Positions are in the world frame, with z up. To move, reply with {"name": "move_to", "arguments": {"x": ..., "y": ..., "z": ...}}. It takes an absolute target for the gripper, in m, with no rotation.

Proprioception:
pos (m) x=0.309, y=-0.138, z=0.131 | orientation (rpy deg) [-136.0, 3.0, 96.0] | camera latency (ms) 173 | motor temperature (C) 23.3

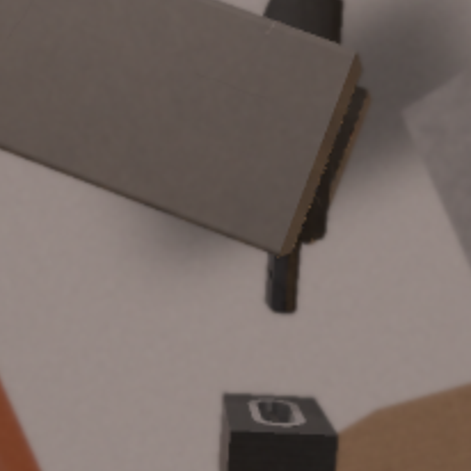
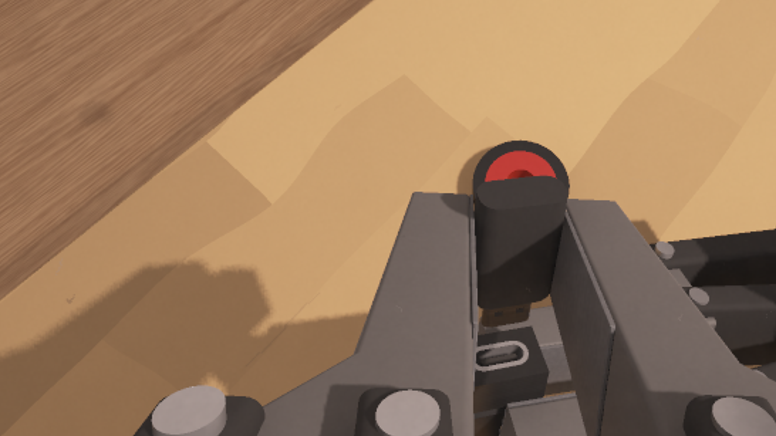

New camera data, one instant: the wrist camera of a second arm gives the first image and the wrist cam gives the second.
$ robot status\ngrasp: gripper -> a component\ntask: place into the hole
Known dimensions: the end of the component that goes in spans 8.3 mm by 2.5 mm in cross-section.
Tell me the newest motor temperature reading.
23.3 C
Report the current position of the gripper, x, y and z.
x=0.309, y=-0.138, z=0.131
